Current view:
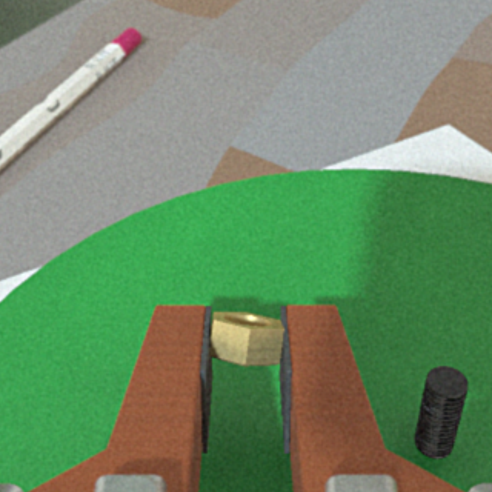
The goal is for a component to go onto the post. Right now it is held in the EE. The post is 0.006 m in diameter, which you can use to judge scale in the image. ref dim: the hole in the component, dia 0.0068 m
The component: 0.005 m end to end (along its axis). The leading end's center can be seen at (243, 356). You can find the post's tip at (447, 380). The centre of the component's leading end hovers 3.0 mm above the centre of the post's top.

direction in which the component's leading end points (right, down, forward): [-0.13, 0.99, 0.04]
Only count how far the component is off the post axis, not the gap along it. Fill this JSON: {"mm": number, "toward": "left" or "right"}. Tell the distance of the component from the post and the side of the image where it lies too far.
{"mm": 28.3, "toward": "left"}
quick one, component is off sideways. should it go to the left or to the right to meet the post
to the right
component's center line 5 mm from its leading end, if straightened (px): (243, 331)
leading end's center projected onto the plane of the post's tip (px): (243, 371)
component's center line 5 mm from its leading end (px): (248, 321)
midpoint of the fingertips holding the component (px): (246, 342)
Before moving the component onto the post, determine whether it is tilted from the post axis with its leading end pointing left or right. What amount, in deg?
2 deg left
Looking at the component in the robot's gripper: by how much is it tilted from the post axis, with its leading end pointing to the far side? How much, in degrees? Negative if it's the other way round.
-35
